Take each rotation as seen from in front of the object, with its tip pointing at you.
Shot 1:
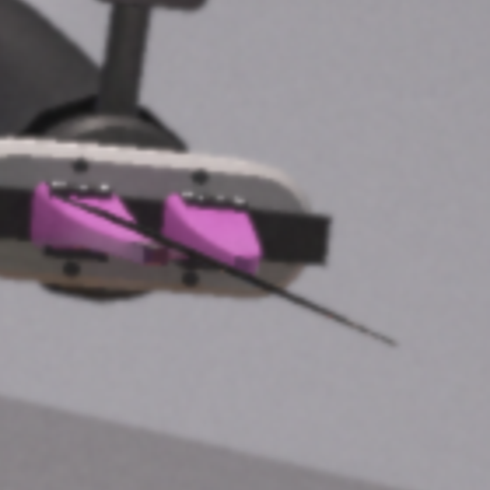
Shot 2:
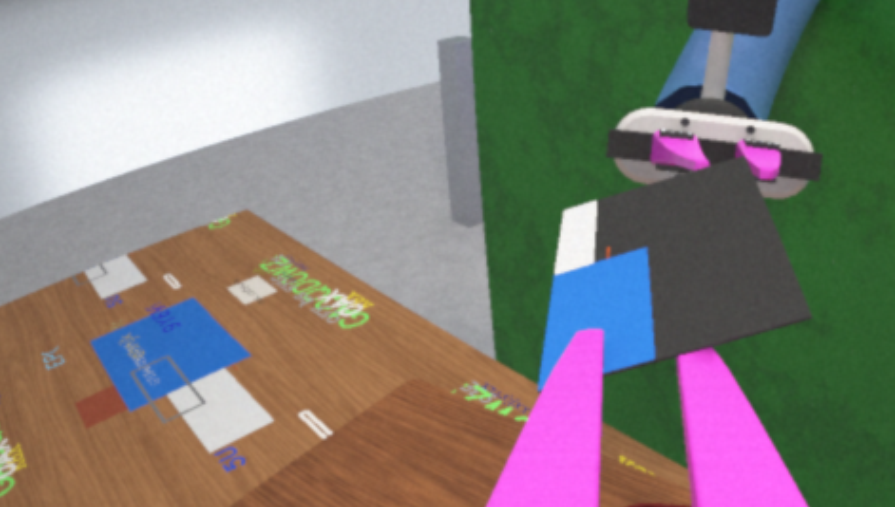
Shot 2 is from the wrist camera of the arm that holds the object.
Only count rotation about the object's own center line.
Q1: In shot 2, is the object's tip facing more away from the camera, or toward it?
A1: away

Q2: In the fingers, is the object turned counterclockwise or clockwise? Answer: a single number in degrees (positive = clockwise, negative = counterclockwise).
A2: 18.7

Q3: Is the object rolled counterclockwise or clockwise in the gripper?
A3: clockwise
